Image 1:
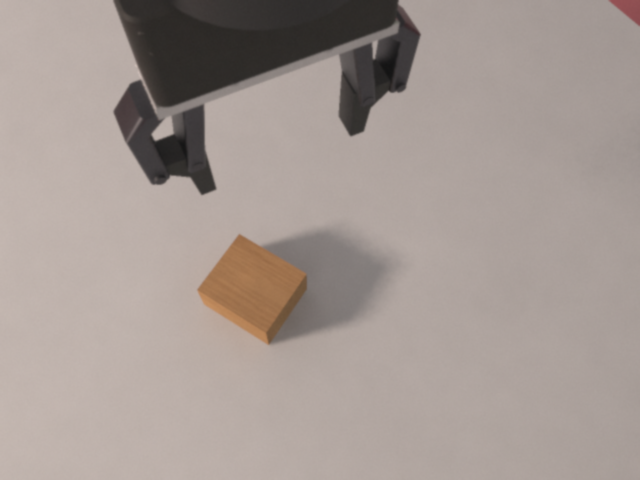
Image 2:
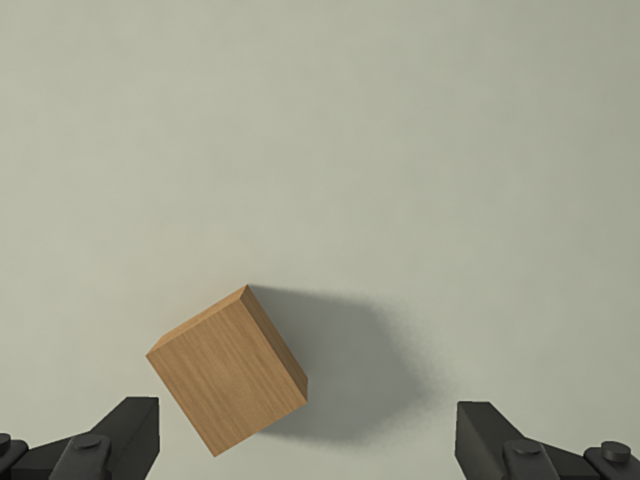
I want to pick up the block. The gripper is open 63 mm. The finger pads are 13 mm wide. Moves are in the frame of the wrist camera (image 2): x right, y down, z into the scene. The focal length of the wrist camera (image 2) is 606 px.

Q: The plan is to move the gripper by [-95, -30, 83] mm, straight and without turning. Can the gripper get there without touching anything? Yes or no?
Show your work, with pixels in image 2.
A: Path of the gripper's tip: [308, 427] to [39, 268]
Height above the table: 105 mm to 17 mm
Nothing is in the way.
Answer: Yes

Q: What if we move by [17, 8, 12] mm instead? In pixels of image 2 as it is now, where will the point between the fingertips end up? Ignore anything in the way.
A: [384, 443]
